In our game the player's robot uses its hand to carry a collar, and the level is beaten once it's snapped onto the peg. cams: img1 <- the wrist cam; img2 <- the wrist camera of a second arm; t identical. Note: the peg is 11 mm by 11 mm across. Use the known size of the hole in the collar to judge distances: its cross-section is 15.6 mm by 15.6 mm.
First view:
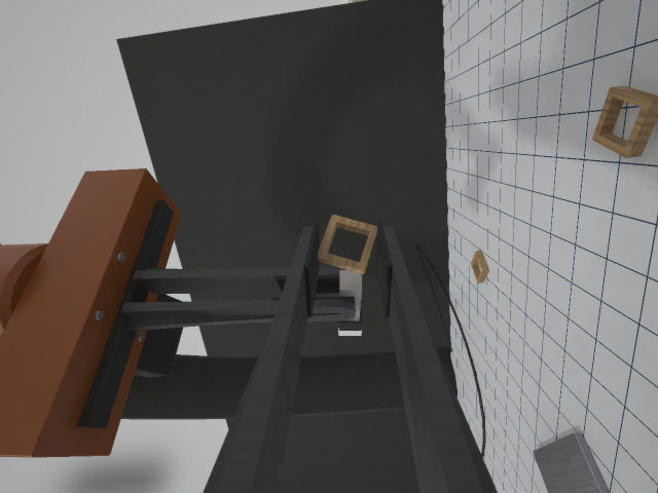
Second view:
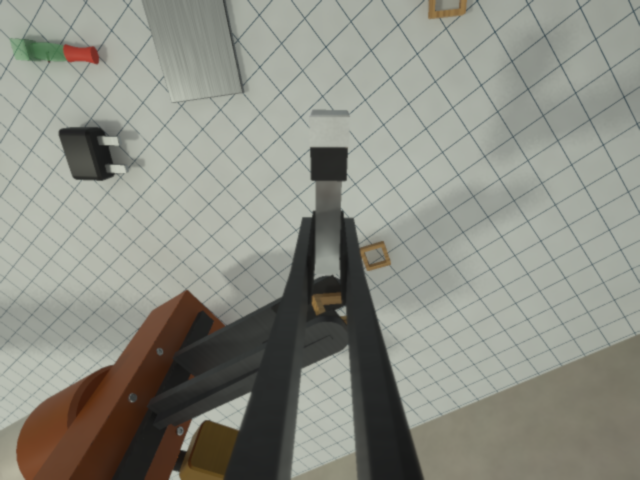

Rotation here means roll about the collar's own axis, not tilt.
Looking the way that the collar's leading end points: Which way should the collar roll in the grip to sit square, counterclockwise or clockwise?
Counterclockwise

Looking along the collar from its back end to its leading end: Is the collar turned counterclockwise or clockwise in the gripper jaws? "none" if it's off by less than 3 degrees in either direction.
Clockwise

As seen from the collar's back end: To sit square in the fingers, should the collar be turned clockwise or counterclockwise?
Counterclockwise
